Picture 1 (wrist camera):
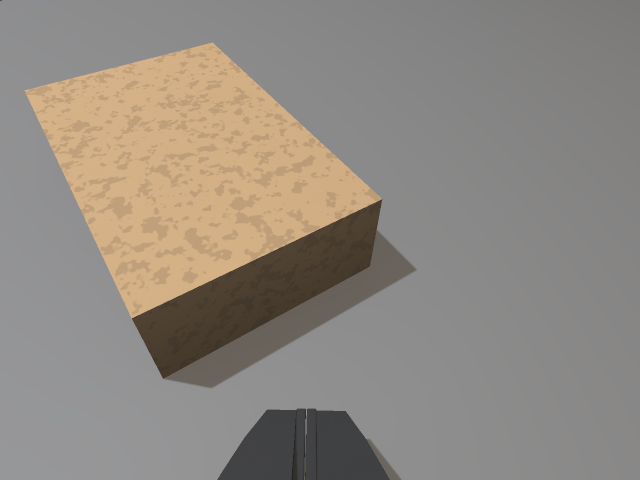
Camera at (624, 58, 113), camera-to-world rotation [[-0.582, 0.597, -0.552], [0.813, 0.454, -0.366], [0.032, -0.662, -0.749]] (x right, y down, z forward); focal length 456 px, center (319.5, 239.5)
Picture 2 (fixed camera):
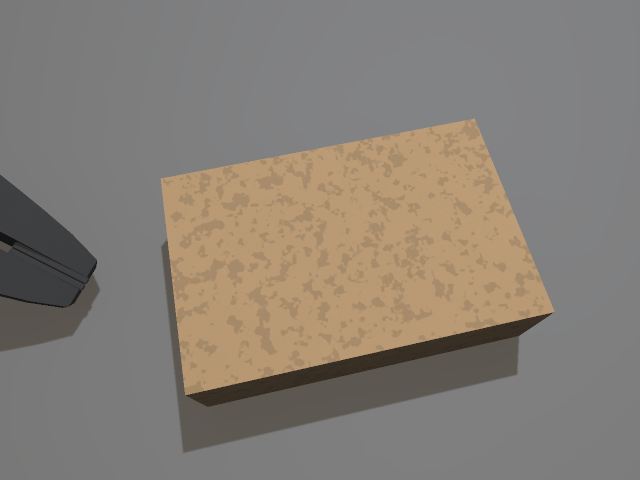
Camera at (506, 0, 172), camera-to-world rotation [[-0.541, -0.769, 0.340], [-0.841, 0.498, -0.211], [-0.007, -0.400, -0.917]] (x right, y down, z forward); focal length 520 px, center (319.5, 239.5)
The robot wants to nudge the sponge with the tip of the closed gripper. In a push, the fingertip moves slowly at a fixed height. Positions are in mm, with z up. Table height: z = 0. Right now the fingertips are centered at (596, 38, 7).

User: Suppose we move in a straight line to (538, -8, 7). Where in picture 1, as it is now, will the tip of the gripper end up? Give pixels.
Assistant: (298, 206)

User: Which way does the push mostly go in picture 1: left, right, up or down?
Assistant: up

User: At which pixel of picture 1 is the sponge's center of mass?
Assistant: (192, 176)

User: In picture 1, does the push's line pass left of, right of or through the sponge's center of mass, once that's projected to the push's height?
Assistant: Right of it

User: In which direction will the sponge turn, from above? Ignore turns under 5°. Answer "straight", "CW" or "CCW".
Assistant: CCW
